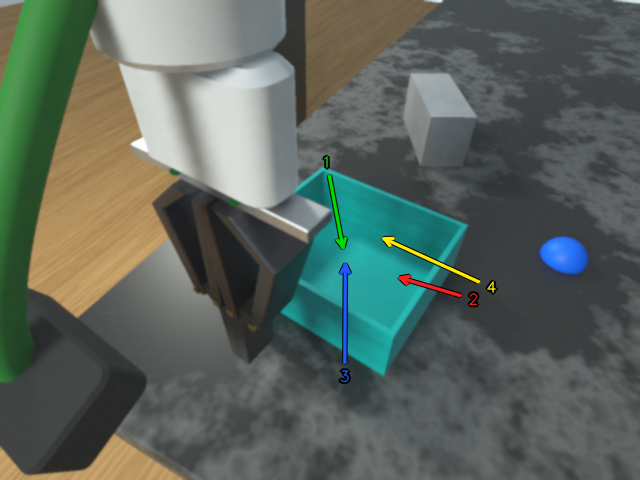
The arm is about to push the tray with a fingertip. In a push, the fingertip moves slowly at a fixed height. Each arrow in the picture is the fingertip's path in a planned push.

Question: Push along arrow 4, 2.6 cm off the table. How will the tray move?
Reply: It slides, and turns counterclockwise by about 15° (seen from above).
